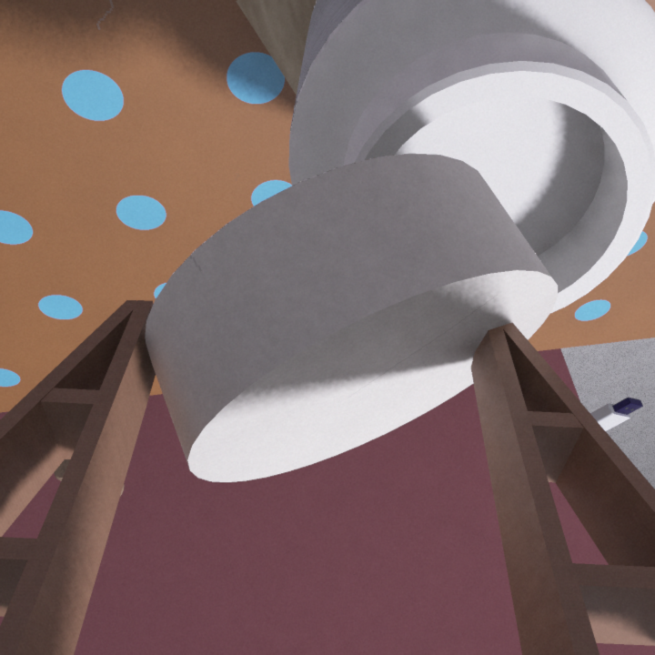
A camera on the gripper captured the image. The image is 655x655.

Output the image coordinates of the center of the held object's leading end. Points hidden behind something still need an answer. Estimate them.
[325, 288]

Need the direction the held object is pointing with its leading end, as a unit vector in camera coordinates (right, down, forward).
[-0.41, -0.83, 0.38]

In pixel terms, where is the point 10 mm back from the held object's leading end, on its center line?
[352, 340]

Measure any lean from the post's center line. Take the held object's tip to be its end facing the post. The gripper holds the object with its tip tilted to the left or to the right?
The tip is tilted to the left.

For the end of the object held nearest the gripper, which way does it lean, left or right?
right

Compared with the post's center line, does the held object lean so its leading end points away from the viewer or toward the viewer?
toward

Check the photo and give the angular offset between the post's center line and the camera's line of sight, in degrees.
35

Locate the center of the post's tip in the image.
[494, 220]

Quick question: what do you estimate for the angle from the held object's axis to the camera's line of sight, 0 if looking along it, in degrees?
64

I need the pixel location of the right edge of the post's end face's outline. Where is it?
[649, 199]

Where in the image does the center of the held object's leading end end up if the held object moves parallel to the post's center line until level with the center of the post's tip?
[329, 230]

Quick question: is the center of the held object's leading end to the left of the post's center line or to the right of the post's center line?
left

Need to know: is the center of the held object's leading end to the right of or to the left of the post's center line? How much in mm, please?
28.8 mm left

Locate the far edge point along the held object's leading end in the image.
[327, 356]
